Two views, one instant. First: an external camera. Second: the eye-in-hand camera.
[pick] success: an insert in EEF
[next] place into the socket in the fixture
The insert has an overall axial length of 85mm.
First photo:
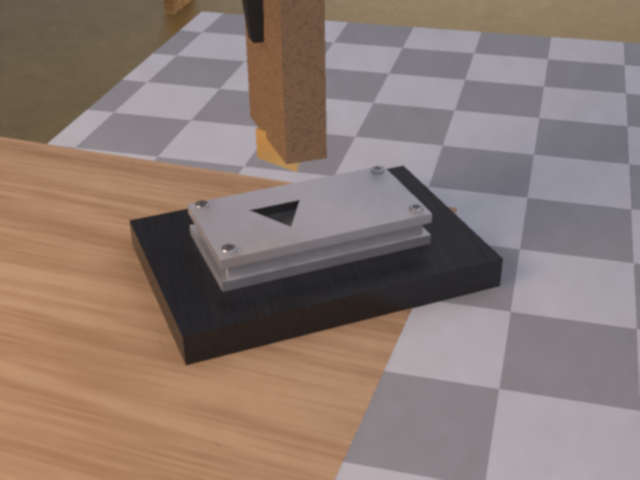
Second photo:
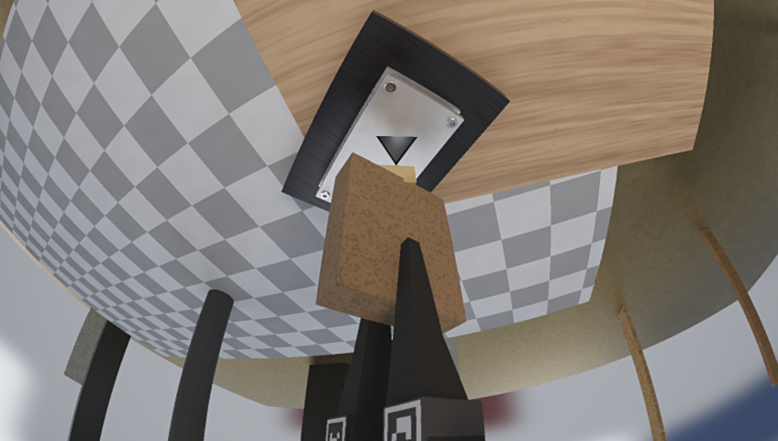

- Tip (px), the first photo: [287, 160]
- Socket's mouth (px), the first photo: [280, 212]
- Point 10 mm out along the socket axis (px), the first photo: [279, 193]
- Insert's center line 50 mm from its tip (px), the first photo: [283, 53]
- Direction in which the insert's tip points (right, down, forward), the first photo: [0.02, 0.87, 0.49]
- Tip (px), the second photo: [391, 174]
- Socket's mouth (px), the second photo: [396, 146]
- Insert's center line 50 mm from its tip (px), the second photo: [393, 244]
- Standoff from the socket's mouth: 26.9 mm
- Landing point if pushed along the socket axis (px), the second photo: [391, 150]
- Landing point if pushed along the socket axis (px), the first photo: [289, 211]
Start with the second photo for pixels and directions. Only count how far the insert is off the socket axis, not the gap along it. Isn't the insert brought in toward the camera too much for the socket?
No
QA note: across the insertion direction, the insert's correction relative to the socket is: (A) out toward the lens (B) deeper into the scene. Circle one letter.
A
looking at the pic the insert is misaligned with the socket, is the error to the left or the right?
to the left
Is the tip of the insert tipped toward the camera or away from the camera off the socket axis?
Toward
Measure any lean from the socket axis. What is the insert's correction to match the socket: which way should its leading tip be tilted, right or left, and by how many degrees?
Right, 2 degrees
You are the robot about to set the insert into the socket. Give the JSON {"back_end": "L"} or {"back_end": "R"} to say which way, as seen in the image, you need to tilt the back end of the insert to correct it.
{"back_end": "L"}
